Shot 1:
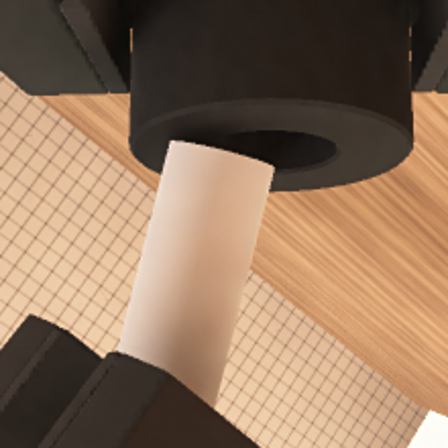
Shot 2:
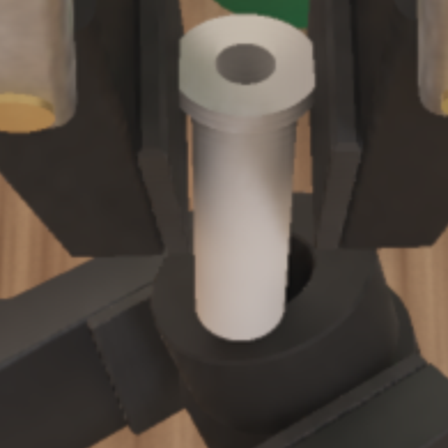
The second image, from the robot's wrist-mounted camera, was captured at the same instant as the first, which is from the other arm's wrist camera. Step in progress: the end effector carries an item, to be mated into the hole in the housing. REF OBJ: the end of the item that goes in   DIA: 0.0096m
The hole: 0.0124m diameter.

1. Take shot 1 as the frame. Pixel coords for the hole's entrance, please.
(270, 153)

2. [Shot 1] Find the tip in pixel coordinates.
(222, 155)

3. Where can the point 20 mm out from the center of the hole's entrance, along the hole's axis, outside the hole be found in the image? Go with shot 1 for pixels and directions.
(271, 368)

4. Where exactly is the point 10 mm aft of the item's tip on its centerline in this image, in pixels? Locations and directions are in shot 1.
(195, 264)

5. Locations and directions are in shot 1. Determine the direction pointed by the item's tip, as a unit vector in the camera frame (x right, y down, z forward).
[0.24, -0.97, 0.05]

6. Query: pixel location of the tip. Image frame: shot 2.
(240, 304)

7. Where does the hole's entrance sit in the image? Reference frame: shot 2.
(259, 271)

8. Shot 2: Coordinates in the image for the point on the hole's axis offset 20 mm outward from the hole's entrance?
(203, 137)

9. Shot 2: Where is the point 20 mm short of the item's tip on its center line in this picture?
(243, 176)

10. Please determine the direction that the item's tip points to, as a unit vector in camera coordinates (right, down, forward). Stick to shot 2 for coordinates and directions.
[-0.02, 0.58, 0.82]

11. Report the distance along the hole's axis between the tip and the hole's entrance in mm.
1.7 mm

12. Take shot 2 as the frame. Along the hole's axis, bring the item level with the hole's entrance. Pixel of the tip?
(244, 314)

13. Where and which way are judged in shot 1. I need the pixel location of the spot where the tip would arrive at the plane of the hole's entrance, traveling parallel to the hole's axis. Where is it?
(222, 137)

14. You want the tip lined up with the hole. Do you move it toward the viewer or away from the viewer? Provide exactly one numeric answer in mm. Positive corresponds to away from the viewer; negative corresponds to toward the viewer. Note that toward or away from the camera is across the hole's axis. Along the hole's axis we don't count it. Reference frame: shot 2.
5.4

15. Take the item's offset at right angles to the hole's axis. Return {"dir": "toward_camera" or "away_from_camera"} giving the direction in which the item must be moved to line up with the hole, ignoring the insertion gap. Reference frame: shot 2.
{"dir": "away_from_camera"}

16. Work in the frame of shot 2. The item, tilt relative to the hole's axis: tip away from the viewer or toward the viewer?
Away

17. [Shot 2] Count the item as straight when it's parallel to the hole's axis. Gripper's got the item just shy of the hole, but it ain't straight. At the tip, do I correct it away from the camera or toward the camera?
Toward
